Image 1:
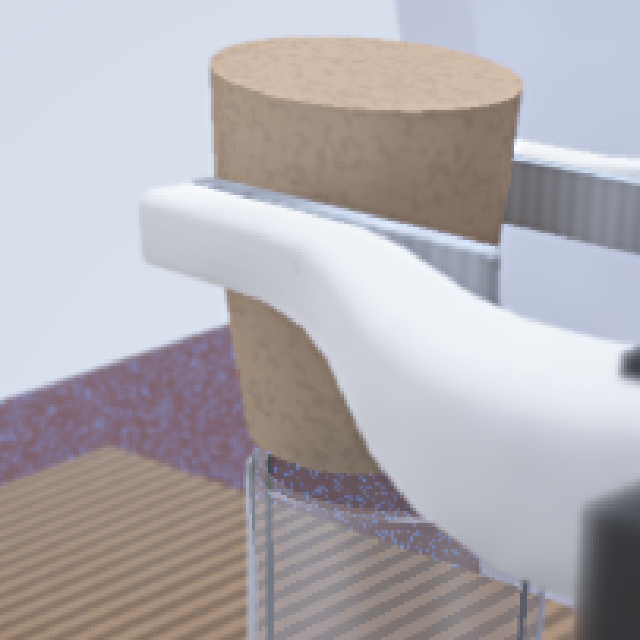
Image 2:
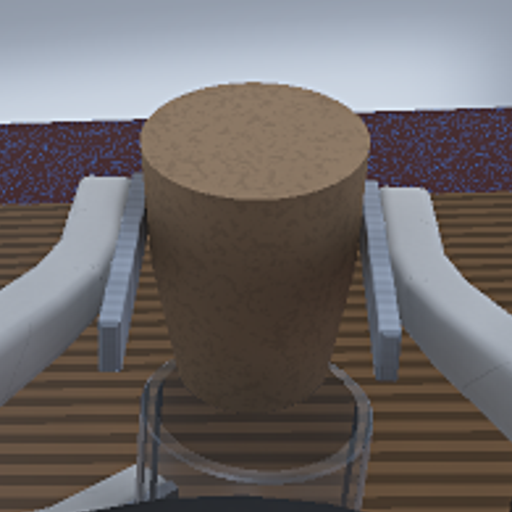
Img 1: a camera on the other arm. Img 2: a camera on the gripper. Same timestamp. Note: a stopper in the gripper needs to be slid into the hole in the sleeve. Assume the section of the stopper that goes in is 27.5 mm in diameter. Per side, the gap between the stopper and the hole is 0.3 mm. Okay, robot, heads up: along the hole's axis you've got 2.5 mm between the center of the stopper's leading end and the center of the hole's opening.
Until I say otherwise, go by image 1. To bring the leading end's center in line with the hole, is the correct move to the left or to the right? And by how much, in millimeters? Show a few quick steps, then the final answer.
Leading end at [349, 427], hole at [401, 464]
Gap along the axis ≈ 2.5 mm
Pushed straight in, it lands at [349, 449]
Its miss has a component of 52.9 px to the left
Scale that way ≈ 9.52 px/mm
Offset = 52.9 / 9.52 = 5.6 mm
Final answer: Right, 5.6 mm
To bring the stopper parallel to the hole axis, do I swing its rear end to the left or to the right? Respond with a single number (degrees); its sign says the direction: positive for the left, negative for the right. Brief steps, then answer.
Leading end at [349, 427]
30 mm back along its center line: [364, 141]
If it were straight, that would be at [355, 132]
The difference has a component of 9.7 px to the right
At about 10.4 px/mm, that's 9.7 / 10.4 = 0.9 mm
Its rear end leans asin(0.9 / 30) = 2° that way, so its leading end points to the left
Final answer: 2
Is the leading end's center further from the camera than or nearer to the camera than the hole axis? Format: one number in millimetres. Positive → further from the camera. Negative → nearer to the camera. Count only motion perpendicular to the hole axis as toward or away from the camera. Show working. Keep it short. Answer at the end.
Image 1: leading end at [349, 427], hole at [401, 464]
Image 2: leading end at [253, 359], hole at [257, 404]
Let g be the gap along the axis, d the offset away from image 1's camera, and s the offset to the right in image 1
s ≈ -5.6 mm
In image 1 it looks 3.7 mm out along the axis: 0.95 g + 0.32 d + 0.01 s = 3.7
In image 2 it looks -1.3 mm across the axis (right is positive): 0.66 d + 0.75 s = -1.3
Solving: g = 2.5 mm, d = 4.4 mm
Final answer: 4.4
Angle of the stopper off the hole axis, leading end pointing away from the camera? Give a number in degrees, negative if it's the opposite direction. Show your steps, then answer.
If it were straight, the stopper would be seen about 73° from end-on
It's seen about 65° from end-on
Its rear end leans 73 - 65 = 8° nearer to the camera, so its leading end points further from the camera
Final answer: 8
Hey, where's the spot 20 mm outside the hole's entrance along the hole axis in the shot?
[408, 271]
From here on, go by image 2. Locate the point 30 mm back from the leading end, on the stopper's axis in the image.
[254, 179]
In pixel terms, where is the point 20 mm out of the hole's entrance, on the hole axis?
[271, 277]
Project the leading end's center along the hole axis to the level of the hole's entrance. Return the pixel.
[251, 374]
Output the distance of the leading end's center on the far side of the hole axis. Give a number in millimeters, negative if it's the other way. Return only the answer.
6.9
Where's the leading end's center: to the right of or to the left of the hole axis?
Left
